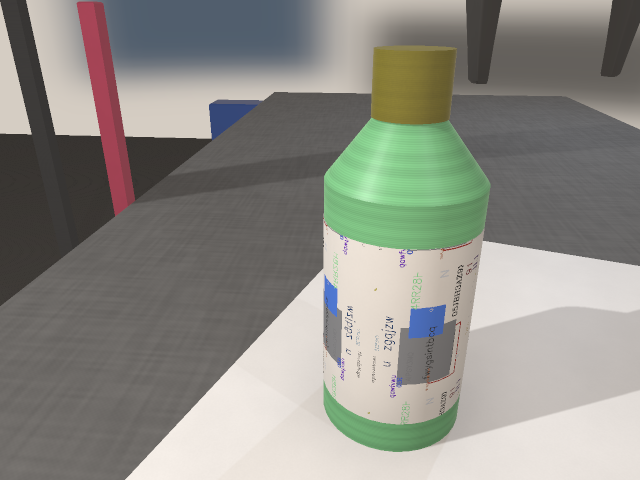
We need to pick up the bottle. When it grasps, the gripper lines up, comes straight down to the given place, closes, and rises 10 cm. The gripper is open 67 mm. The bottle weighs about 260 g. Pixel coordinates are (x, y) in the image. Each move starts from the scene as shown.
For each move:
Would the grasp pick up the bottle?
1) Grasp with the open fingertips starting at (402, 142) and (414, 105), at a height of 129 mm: Yes
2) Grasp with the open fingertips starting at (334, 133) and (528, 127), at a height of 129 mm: No
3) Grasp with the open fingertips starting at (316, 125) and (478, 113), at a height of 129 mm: Yes
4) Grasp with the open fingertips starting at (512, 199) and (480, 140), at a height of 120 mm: No
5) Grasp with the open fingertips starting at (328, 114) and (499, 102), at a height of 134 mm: Yes
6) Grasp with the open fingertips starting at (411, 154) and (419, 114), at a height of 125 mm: Yes
